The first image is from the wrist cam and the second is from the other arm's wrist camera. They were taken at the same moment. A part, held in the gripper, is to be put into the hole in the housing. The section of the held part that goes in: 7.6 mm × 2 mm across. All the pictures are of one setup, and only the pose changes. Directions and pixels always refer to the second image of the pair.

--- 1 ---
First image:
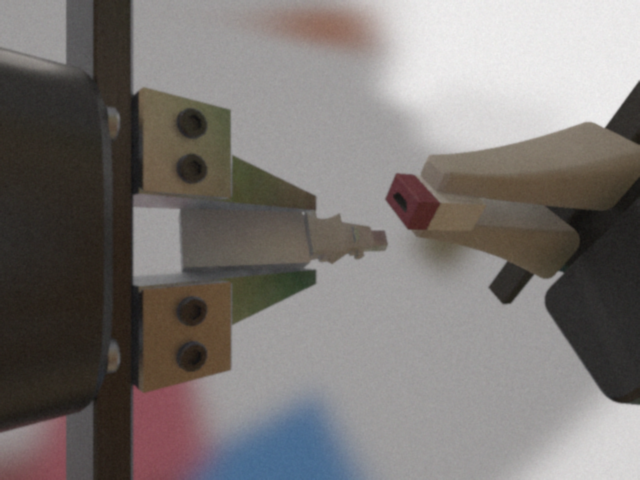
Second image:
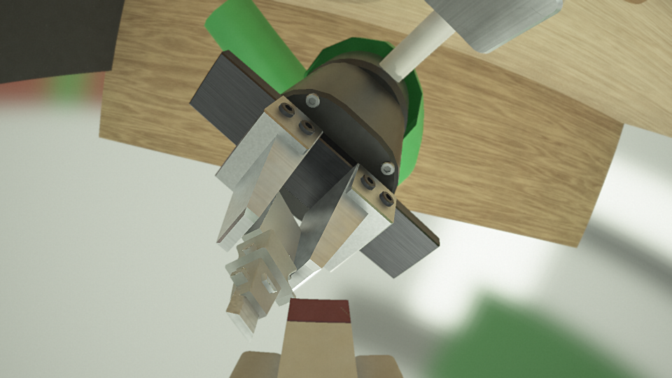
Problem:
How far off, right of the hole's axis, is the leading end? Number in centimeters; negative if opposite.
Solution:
-1.33
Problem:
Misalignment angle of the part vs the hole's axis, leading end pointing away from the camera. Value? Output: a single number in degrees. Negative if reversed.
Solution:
2
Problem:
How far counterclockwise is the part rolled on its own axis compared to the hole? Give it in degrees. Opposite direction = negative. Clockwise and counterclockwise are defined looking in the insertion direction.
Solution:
-30
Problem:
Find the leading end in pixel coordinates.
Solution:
(241, 326)

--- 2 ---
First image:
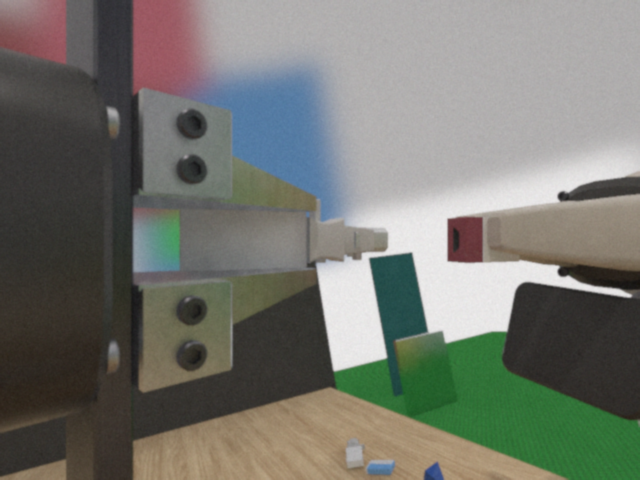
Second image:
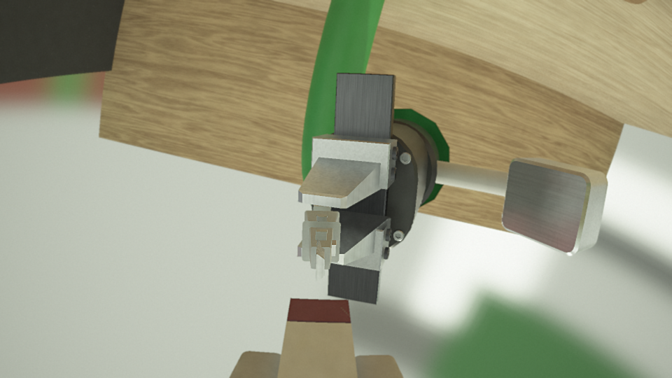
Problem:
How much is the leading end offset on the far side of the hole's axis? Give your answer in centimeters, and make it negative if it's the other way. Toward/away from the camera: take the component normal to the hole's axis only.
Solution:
0.00
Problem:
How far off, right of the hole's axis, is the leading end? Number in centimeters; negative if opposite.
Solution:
0.00
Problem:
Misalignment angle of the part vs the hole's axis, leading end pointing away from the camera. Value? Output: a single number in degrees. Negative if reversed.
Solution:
0
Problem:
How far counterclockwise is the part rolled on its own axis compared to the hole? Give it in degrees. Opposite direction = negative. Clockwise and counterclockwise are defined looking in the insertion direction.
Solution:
0
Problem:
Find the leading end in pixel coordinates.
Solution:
(320, 268)

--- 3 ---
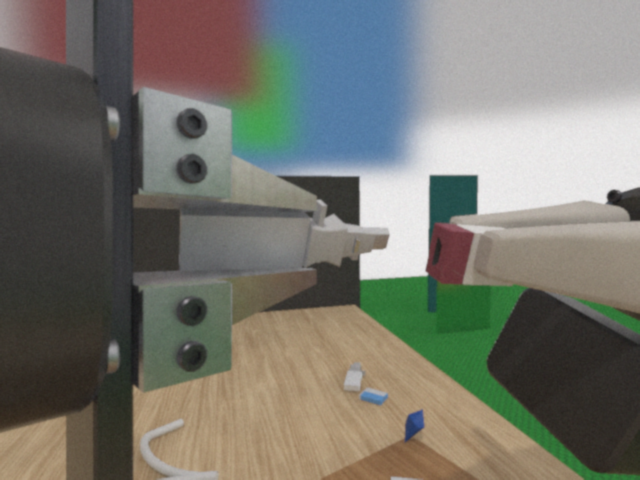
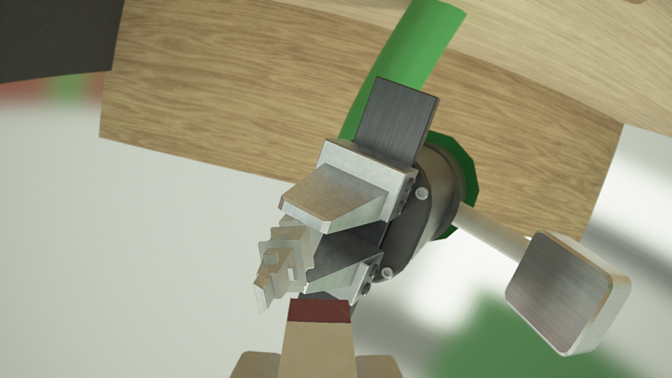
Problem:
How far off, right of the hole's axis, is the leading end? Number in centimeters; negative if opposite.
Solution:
-1.15
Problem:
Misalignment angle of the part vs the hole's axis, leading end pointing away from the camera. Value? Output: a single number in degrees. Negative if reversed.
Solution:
2
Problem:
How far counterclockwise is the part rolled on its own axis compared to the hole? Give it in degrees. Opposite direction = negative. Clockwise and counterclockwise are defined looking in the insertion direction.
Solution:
-8
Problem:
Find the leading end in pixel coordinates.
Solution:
(260, 300)

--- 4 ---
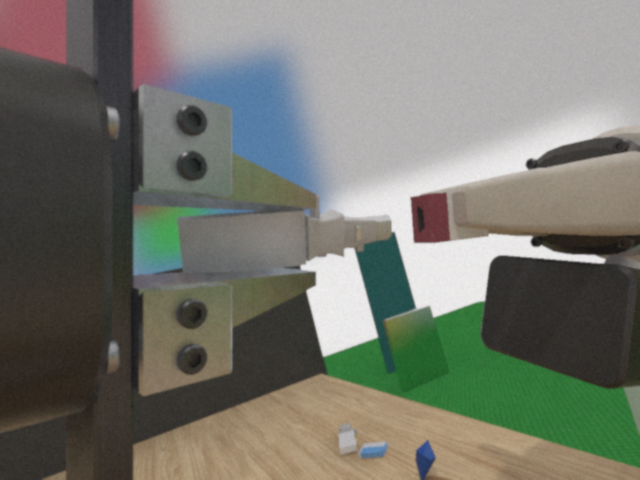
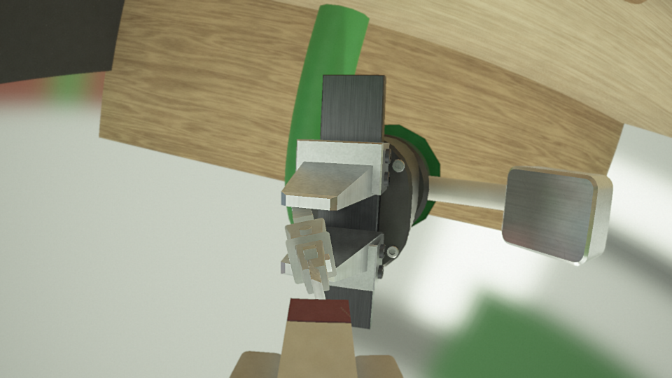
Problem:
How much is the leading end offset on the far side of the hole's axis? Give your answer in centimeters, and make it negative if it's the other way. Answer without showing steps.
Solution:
-0.16
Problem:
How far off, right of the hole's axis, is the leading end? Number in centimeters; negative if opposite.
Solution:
0.00
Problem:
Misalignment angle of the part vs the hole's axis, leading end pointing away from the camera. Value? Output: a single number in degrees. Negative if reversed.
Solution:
0
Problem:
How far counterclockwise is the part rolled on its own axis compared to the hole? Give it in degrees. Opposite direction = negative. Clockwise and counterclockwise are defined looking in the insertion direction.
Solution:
-12
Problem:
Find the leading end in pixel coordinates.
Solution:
(319, 293)

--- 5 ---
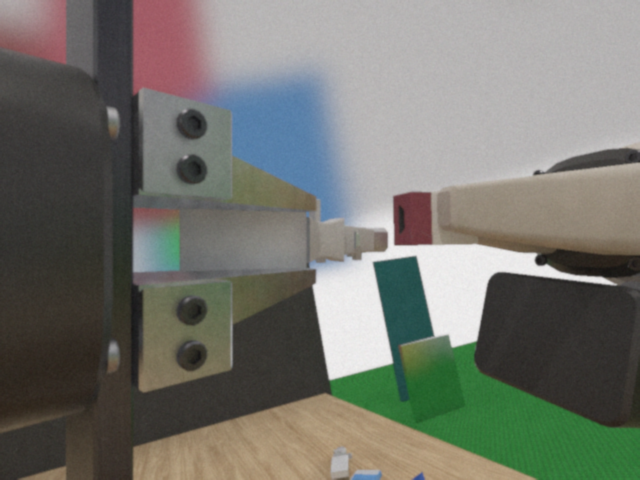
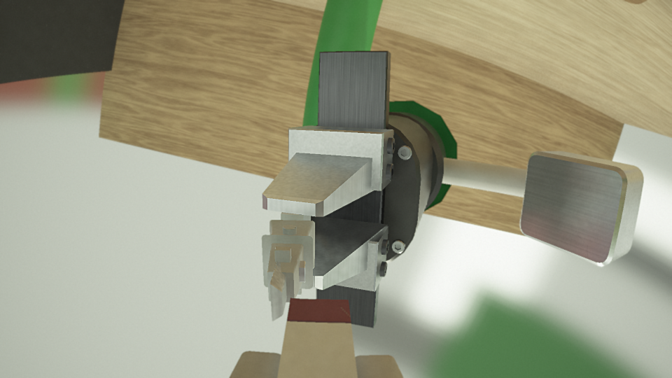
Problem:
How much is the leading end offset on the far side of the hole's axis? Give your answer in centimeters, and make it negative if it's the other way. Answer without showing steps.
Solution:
-0.49
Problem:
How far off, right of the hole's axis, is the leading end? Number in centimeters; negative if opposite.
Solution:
-0.76
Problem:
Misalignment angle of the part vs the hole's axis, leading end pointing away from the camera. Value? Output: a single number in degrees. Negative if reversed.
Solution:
0
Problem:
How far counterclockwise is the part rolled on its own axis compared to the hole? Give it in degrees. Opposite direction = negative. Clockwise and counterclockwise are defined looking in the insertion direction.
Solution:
-1
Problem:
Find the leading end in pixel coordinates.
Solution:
(276, 303)

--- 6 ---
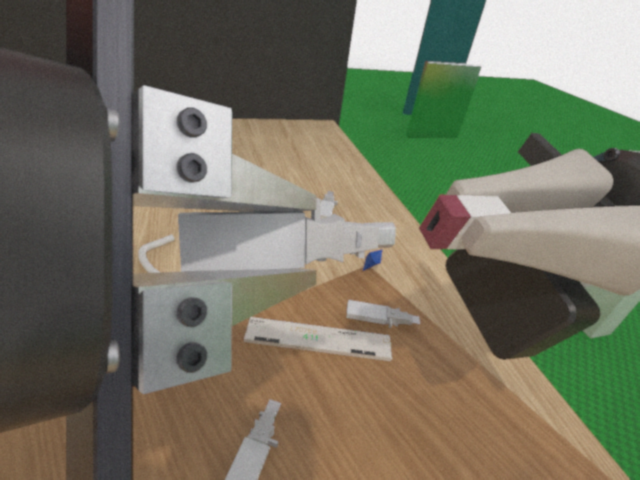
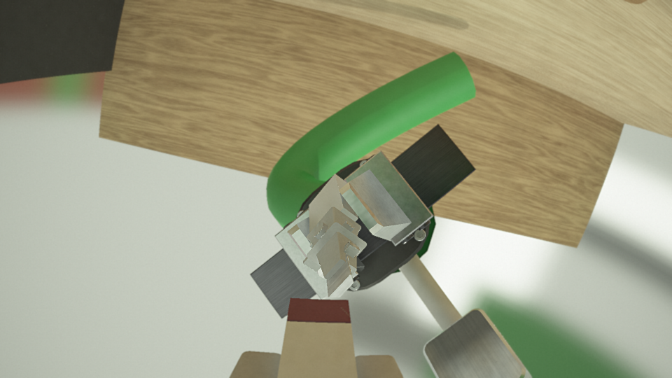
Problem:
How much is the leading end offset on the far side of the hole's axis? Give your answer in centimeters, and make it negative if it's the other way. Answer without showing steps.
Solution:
-0.02
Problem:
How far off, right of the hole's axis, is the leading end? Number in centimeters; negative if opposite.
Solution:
0.49
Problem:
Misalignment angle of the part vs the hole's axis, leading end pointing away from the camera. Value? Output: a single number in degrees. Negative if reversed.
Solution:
6
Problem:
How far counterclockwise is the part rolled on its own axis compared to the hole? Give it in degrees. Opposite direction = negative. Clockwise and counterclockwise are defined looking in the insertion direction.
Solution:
36
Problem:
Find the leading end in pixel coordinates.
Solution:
(342, 288)
